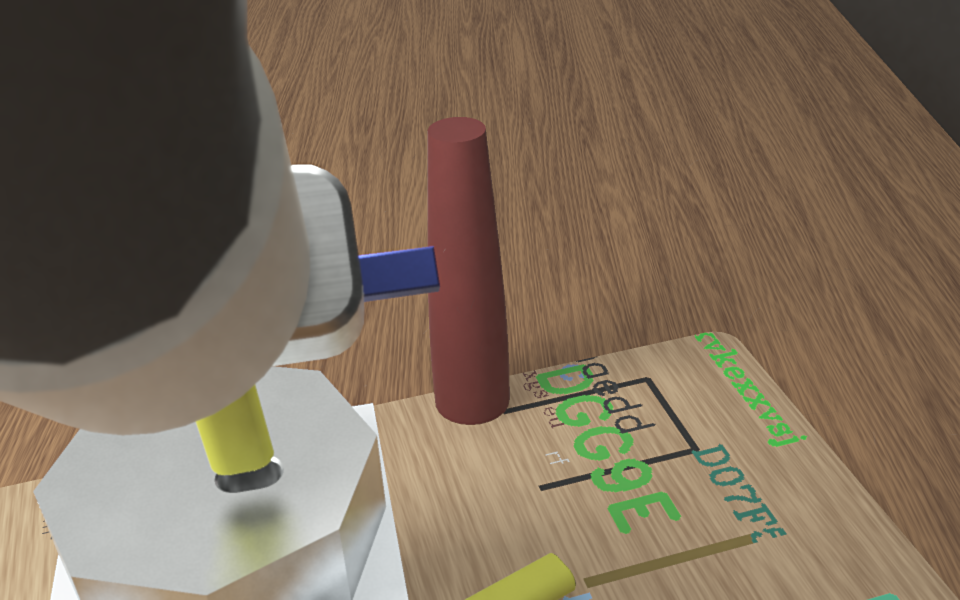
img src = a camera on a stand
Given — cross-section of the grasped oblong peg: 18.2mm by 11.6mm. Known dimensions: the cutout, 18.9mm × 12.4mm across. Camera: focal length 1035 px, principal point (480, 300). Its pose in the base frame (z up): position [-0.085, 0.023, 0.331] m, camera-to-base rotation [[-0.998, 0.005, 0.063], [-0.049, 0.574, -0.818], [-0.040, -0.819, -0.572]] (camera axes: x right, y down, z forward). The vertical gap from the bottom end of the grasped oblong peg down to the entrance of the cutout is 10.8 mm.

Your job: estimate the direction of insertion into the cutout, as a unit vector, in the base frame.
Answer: [0.00, 0.00, -1.00]
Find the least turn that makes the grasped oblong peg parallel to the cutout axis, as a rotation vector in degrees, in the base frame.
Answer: [1, -3, 0]
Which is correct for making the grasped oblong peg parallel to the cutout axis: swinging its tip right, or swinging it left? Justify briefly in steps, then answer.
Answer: Tip at (243, 460)
10 mm back along its center line: (235, 434)
If it were straight, that would be at (237, 434)
The difference has a component of 1.8 px left
At about 3.68 px/mm, that's 1.8 / 3.68 = 0.5 mm
Its back end leans asin(0.5 / 10) = 3° that way, so its tip points right
Final answer: left
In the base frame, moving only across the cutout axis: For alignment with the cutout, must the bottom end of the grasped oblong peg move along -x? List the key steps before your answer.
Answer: Move right ≈ 0.8 mm, along [-0.93, -0.38, 0.00]
Move to the far side ≈ 5.4 mm, along [0.38, -0.93, 0.00]
x: 0.8 × -0.93 + 5.4 × 0.38 = 1.3 mm
Final answer: no
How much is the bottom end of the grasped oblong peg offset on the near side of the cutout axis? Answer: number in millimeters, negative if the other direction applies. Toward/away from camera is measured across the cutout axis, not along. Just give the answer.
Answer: 5.4
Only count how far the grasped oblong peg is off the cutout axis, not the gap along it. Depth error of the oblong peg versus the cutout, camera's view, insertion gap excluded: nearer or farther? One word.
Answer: nearer
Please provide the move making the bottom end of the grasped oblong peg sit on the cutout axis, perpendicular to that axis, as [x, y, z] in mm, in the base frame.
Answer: [1.3, -5.3, 0.0]
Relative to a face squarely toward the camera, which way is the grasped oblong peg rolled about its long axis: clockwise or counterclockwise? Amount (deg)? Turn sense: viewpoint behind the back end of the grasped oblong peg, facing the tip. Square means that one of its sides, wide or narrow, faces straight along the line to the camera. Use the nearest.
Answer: clockwise, 11 degrees
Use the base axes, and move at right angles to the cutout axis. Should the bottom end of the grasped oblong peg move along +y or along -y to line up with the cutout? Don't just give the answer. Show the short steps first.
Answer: Move right ≈ 0.8 mm, along [-0.93, -0.38, 0.00]
Move to the far side ≈ 5.4 mm, along [0.38, -0.93, 0.00]
y: 0.8 × -0.38 + 5.4 × -0.93 = -5.3 mm
Final answer: -y
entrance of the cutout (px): (249, 474)
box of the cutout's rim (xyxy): [217, 457, 281, 491]
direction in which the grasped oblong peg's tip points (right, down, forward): [0.09, 0.81, 0.58]
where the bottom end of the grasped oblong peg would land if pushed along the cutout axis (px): (249, 487)
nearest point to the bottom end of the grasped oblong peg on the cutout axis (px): (243, 447)
